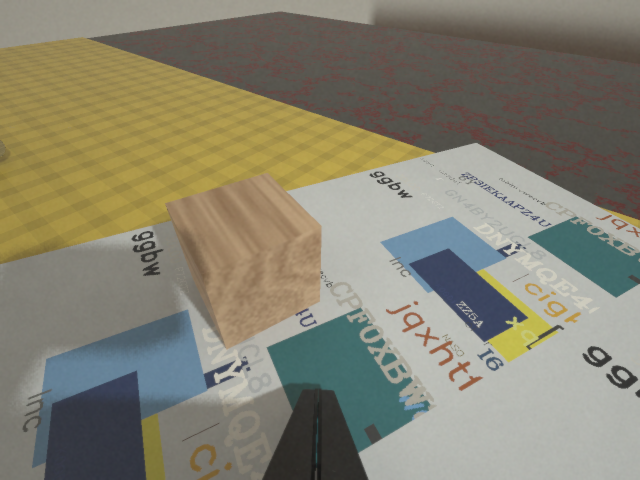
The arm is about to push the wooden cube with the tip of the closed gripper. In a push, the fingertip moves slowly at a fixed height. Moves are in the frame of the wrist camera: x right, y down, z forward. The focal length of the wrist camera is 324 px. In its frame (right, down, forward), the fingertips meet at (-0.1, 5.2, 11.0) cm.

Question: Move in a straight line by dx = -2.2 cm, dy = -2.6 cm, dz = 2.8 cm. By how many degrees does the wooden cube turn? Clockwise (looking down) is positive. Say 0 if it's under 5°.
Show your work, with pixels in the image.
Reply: The push goes from (318, 394) to (266, 302).
In the image, it goes mostly up.
The center of mass is at (248, 256). Projected to the push's height, it's at (253, 282).
The push's line passes through the center of mass.
Pushing up, through the center of mass, slides it with almost no turn.
Answer: 0
